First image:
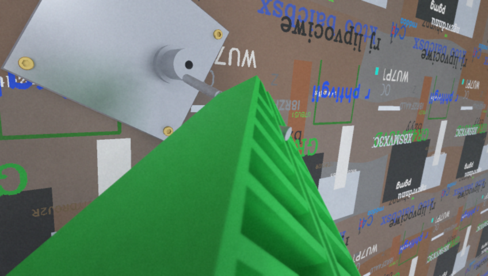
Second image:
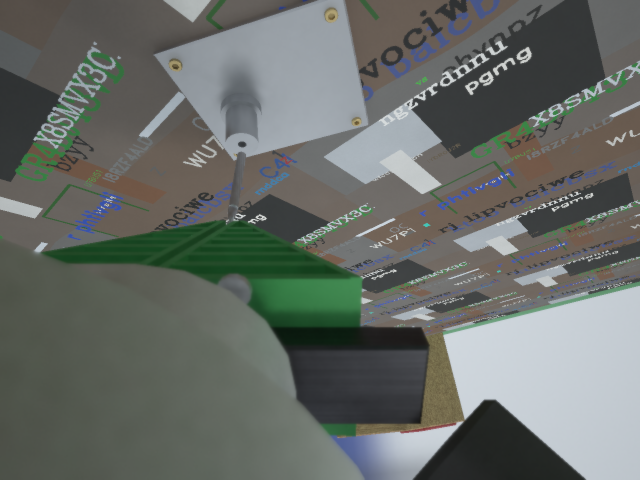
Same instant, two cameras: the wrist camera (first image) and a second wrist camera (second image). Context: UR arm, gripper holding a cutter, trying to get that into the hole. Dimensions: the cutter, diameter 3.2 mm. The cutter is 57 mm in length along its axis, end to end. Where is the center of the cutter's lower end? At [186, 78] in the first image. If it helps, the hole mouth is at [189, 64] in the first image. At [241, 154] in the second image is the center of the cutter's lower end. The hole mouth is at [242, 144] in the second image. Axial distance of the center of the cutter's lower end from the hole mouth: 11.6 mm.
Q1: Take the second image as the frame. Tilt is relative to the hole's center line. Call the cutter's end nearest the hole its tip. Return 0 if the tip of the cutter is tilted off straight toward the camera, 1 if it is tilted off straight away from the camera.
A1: 1
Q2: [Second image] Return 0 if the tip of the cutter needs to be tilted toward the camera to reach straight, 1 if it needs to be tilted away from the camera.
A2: 0
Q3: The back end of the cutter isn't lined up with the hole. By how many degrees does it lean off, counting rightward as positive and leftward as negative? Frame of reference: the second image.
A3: -7°
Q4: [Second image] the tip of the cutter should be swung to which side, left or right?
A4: left
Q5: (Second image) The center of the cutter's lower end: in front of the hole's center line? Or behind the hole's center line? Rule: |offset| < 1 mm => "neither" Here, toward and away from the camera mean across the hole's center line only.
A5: in front
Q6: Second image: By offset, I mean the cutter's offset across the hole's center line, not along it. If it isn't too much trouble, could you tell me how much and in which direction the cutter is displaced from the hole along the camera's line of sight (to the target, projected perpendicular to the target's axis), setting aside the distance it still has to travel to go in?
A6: 8 mm toward the camera
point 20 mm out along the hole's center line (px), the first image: [212, 65]
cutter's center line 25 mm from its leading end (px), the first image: [218, 95]
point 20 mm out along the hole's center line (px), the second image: [243, 185]
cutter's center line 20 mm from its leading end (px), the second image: [235, 195]
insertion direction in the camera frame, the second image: [-0.11, -0.89, 0.44]
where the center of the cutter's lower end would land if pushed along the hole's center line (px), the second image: [241, 130]
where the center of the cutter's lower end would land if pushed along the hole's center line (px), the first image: [174, 76]
